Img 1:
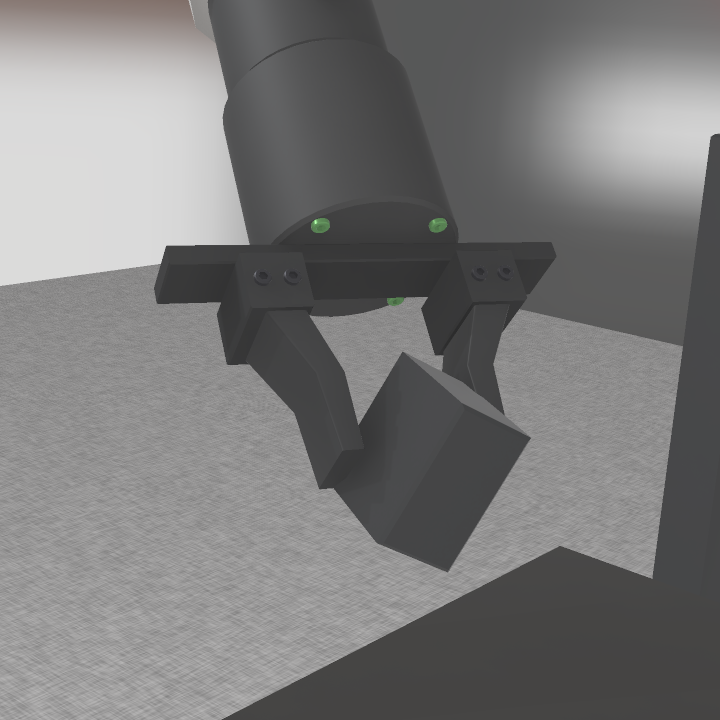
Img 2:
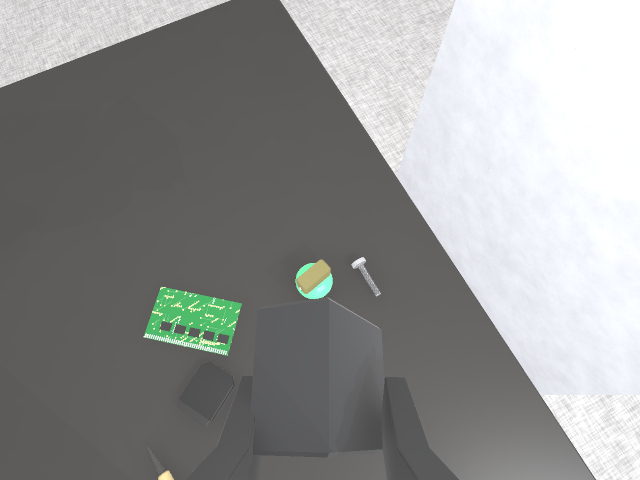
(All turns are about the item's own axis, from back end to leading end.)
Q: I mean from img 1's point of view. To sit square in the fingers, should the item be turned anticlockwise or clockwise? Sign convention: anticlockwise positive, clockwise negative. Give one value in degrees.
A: 27
